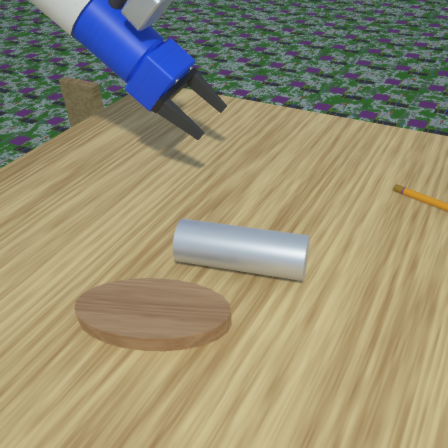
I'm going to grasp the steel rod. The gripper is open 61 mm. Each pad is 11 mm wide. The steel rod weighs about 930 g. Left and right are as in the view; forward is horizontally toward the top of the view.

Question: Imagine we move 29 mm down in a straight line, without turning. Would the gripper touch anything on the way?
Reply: No
